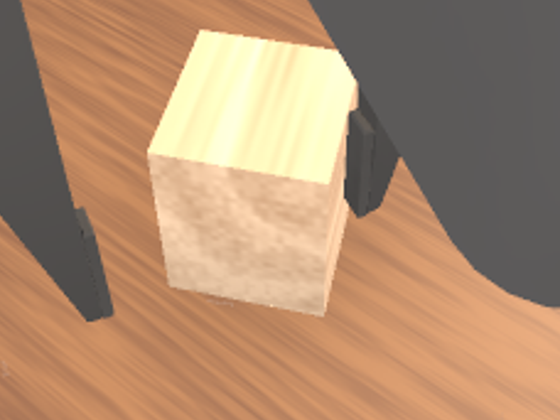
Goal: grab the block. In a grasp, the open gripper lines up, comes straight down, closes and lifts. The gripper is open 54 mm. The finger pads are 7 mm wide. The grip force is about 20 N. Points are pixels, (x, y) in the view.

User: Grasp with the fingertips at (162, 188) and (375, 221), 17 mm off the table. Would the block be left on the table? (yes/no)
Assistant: no
